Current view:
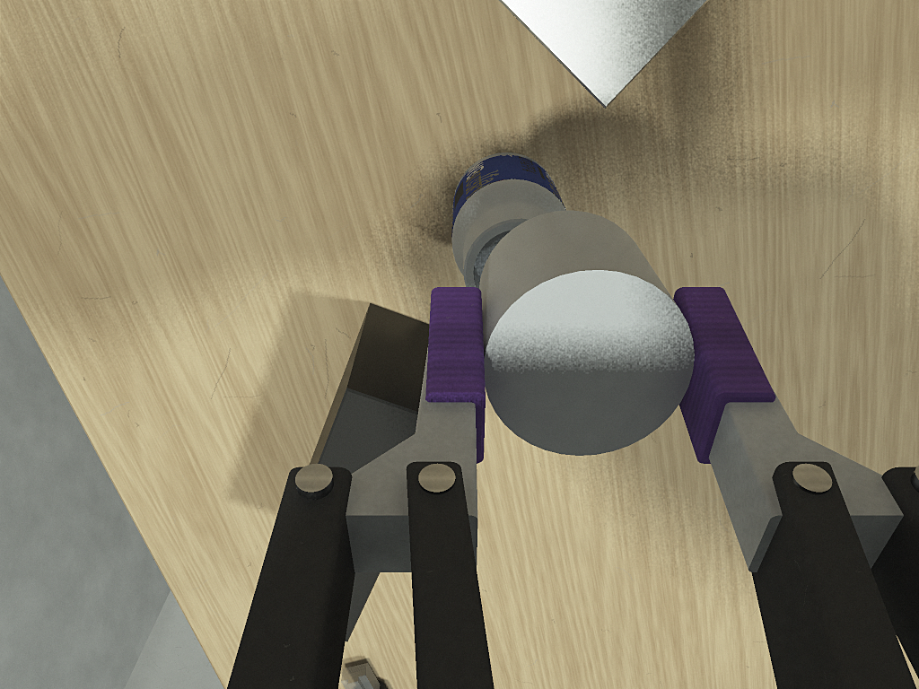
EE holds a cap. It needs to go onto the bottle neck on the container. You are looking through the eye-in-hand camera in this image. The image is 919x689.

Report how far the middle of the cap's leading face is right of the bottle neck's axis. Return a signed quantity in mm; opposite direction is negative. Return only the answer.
8.2
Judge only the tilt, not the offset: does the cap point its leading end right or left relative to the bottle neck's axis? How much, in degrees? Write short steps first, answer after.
Leading end at (563, 292)
30 mm back along its center line: (586, 364)
If it were straight, that would be at (586, 365)
The difference has a component of 0.3 px right
At about 6.4 px/mm, that's 0.3 / 6.4 = 0.0 mm
Its rear end leans asin(0.0 / 30) = 0° that way
So: 0°
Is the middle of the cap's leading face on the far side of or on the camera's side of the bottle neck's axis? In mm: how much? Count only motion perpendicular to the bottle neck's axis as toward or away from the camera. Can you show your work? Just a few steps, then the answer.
Leading end at (563, 292), bottle neck at (518, 272)
Gap along the axis ≈ 35.1 mm
Pushed straight on, it lands at (544, 235)
Its miss has a component of 29.2 px towards the camera
Scale that way ≈ 3.93 px/mm
Offset = 29.2 / 3.93 = 7.4 mm
So: camera's side, 7.4 mm
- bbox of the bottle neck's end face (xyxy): [466, 221, 570, 320]
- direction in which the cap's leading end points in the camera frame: [0.00, -0.45, 0.89]
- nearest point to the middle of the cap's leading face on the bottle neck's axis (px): (530, 336)
